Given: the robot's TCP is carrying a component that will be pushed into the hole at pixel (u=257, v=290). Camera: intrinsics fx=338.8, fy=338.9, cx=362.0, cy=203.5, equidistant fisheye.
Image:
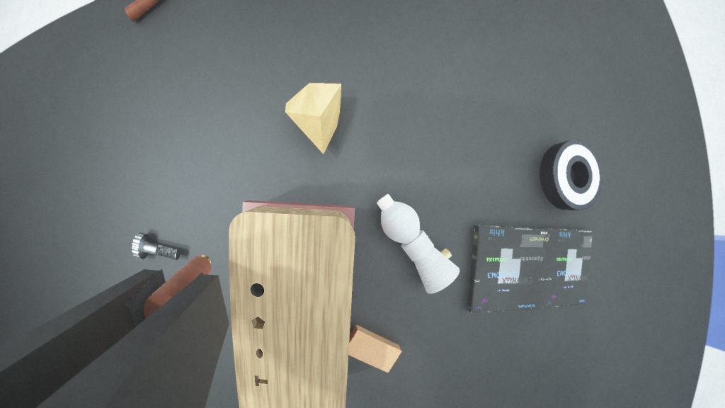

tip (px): [205, 261]
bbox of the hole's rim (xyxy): [250, 283, 264, 296]
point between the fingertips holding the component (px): [187, 294]
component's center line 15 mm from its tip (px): [191, 279]
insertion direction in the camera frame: [-0.10, -0.08, 0.99]
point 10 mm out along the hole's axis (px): [250, 300]
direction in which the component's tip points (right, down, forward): [-0.16, -0.20, 0.97]
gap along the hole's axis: 2 mm
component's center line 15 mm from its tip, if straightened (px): [187, 273]
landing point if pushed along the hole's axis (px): [207, 259]
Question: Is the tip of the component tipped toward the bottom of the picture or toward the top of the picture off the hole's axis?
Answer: up
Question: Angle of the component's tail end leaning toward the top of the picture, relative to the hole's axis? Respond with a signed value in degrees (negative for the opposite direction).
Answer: -7.4
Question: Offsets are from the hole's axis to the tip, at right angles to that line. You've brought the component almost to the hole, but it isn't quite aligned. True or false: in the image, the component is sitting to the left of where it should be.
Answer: True
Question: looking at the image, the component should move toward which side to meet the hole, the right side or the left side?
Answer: the right side
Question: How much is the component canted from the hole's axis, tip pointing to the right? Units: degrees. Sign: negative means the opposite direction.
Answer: -3.8
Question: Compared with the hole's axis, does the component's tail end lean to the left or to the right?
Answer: right
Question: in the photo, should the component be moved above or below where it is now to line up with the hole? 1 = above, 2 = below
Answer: 2
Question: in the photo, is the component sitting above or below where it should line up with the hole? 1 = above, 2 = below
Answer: 1
